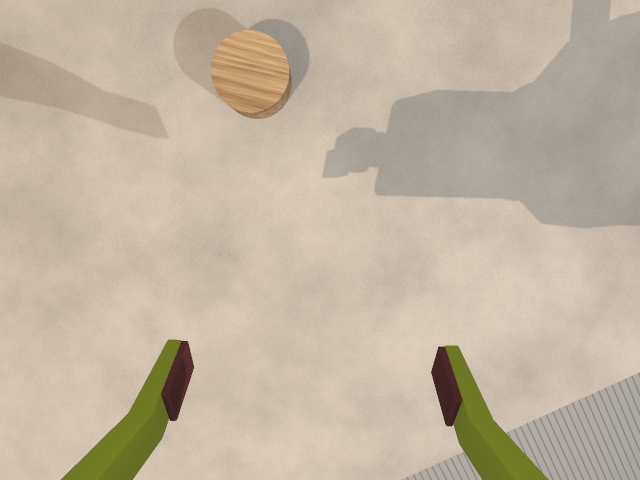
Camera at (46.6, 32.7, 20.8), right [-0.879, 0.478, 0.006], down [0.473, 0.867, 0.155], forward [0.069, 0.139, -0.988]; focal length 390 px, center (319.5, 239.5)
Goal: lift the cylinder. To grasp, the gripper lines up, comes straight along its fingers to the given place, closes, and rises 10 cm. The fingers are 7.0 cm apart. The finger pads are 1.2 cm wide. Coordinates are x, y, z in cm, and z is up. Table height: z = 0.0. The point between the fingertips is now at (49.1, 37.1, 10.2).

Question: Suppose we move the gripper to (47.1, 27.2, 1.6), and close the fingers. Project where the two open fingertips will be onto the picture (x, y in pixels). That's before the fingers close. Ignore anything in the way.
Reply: (176, 77) and (326, 81)

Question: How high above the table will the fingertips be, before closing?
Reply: 1.6 cm

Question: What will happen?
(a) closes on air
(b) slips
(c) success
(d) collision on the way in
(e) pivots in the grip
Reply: c
